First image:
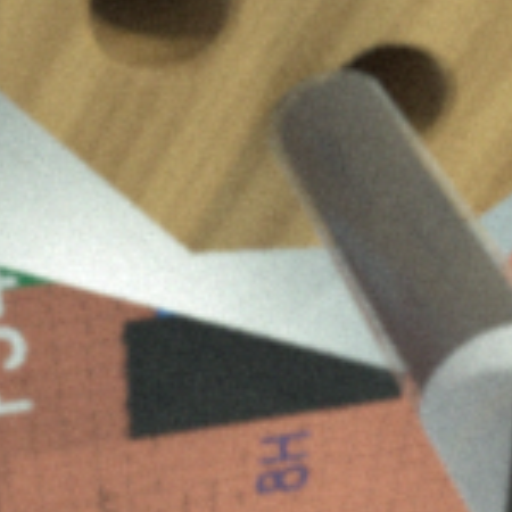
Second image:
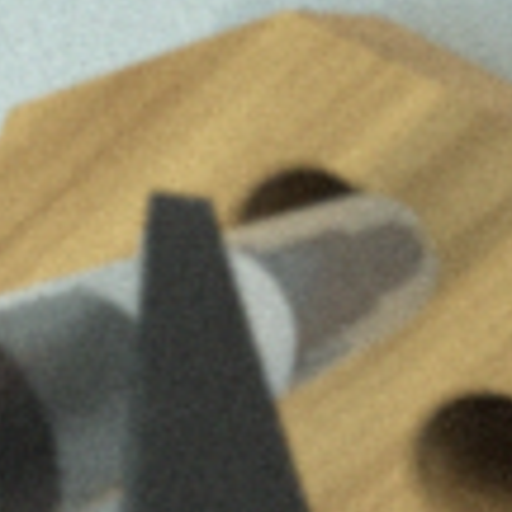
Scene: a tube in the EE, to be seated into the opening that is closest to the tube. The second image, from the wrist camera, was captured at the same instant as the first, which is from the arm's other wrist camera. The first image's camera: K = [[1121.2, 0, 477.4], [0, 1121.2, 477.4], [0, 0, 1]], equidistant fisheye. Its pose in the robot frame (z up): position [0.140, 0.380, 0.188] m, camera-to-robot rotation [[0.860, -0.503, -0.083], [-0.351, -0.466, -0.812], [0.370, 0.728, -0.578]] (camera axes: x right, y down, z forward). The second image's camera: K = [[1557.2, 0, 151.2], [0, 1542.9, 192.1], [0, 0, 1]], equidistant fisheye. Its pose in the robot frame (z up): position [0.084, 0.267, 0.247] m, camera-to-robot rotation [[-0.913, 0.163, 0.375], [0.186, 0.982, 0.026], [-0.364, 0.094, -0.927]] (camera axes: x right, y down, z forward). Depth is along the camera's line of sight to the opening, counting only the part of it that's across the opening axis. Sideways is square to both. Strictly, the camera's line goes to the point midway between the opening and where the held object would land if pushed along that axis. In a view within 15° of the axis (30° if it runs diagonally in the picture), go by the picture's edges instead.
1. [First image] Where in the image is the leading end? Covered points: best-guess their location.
(327, 121)

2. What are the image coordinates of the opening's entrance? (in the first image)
(388, 104)

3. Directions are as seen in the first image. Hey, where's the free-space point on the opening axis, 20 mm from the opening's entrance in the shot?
(435, 178)

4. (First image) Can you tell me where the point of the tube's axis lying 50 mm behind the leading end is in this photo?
(469, 344)

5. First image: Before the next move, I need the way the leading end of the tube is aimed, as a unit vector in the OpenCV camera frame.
[-0.41, -0.72, 0.56]

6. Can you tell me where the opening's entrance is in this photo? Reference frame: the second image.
(303, 239)

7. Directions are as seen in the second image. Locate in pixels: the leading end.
(370, 263)

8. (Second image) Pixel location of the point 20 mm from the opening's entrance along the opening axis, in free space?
(257, 260)

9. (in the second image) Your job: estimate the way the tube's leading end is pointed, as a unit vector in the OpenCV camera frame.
[0.40, -0.08, 0.91]

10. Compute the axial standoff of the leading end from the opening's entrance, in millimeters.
1.7 mm

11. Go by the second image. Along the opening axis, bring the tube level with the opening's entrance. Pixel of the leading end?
(373, 261)

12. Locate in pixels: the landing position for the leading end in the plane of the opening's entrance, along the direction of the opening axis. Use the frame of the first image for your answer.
(324, 115)

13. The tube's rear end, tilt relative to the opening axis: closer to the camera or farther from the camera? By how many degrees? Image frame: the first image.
Farther, 1°

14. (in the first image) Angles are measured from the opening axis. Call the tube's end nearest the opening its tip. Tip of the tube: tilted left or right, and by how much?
Left by 2°

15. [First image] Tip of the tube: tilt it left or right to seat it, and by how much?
Right by 2°

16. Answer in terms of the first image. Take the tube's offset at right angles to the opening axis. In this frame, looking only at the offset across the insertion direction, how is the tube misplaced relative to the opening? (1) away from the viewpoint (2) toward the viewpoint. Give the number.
2

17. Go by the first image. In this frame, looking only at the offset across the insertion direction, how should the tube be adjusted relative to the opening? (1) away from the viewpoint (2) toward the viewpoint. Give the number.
1

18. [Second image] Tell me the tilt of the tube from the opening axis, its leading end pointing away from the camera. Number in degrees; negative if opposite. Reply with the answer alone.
-2
